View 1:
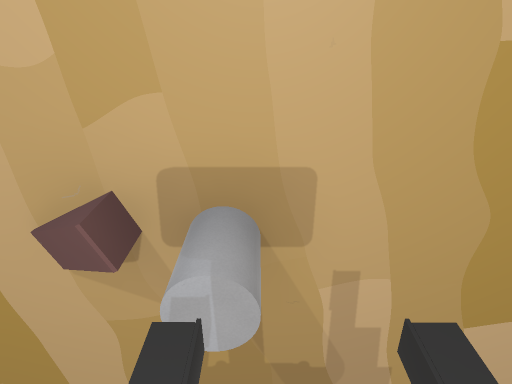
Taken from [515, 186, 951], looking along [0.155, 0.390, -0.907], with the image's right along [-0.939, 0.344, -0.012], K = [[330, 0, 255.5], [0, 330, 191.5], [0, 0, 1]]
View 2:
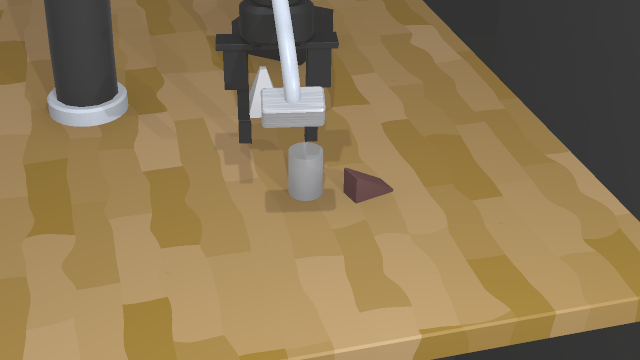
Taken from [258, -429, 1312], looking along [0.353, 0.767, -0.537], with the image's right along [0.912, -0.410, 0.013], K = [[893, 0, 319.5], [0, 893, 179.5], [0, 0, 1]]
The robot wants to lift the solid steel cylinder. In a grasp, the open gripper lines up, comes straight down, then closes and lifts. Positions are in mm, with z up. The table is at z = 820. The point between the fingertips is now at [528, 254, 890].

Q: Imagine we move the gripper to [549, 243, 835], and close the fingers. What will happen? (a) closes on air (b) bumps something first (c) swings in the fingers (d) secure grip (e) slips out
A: e

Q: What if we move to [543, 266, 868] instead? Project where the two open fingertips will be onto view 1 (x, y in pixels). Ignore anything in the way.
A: [187, 316] and [337, 317]

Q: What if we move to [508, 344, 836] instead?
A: [329, 360] and [430, 360]

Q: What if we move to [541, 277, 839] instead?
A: [215, 283] and [332, 283]

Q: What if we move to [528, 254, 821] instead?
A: [228, 208] and [341, 208]
